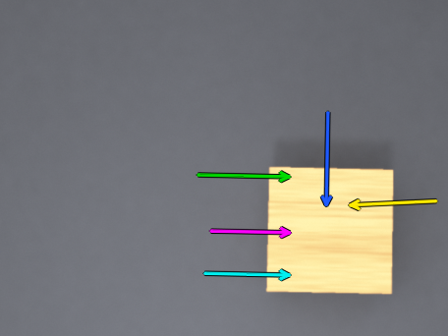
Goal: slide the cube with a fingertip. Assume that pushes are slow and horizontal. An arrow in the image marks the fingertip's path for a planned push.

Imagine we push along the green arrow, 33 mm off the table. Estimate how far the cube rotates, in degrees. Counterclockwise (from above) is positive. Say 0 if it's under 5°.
-21
